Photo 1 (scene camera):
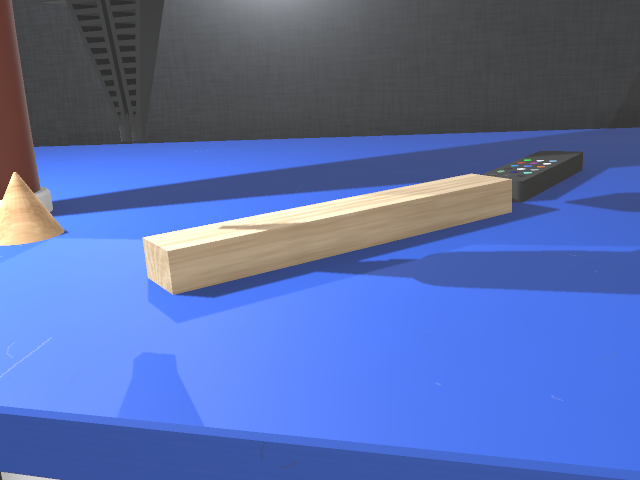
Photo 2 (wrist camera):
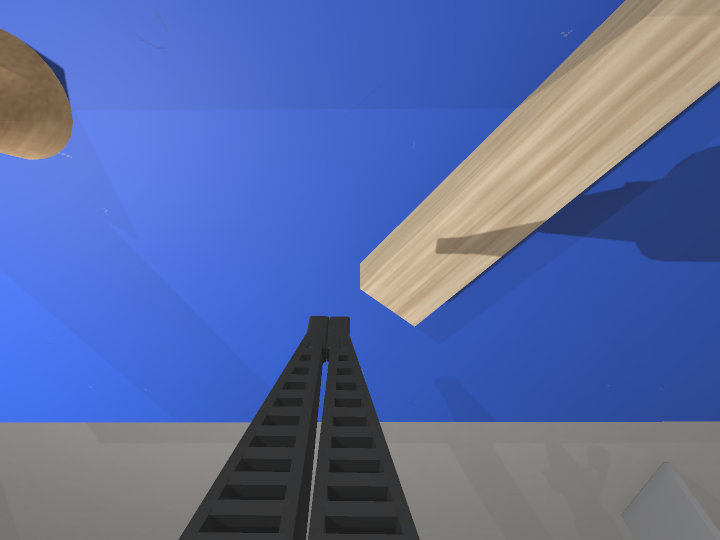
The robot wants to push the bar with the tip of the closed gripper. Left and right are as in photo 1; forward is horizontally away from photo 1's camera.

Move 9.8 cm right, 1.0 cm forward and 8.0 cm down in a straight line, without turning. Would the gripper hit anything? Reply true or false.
true
